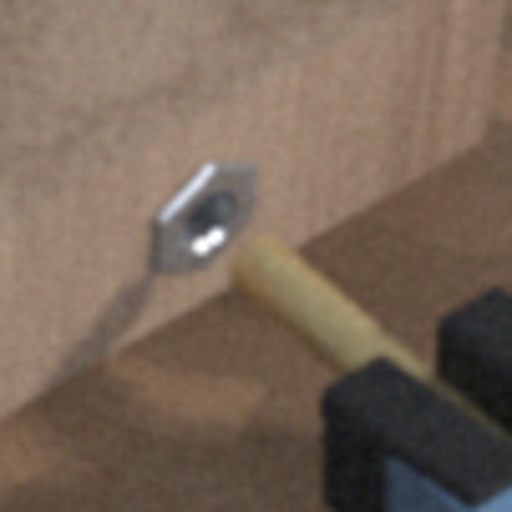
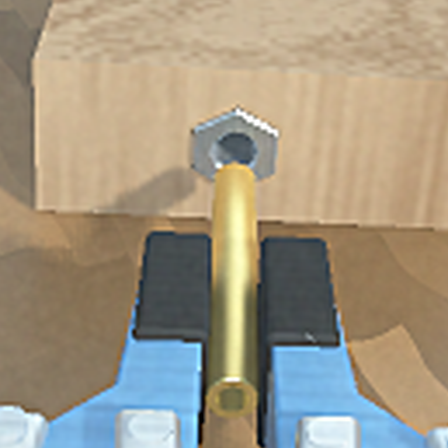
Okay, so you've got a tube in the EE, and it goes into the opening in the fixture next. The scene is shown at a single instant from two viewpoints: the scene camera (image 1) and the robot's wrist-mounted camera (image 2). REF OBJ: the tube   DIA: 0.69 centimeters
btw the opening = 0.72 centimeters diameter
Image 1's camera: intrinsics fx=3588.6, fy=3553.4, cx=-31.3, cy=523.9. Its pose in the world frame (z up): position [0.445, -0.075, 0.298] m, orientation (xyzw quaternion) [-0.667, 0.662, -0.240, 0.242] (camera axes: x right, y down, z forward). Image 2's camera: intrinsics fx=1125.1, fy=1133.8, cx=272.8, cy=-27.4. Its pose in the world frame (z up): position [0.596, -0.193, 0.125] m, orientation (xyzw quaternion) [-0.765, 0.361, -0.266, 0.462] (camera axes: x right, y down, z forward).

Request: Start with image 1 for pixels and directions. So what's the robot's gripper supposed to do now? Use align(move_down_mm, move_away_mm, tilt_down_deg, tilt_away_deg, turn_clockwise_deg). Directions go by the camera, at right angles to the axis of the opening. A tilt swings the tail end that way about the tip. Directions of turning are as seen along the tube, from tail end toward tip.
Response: align(-0.1, -0.1, 0, 0, 0)
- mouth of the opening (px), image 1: [209, 220]
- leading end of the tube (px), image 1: [254, 260]
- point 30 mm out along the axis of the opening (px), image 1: [391, 378]
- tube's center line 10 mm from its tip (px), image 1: [314, 313]
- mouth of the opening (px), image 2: [235, 153]
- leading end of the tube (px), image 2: [234, 180]
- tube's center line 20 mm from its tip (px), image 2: [233, 262]
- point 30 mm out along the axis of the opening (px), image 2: [233, 272]
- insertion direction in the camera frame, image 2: [-0.02, -0.43, 0.90]
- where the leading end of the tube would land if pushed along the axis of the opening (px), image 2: [235, 153]
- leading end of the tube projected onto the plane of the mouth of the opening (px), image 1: [208, 221]
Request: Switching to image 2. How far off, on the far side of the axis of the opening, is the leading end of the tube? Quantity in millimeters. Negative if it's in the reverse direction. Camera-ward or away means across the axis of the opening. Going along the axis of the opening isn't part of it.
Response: 0
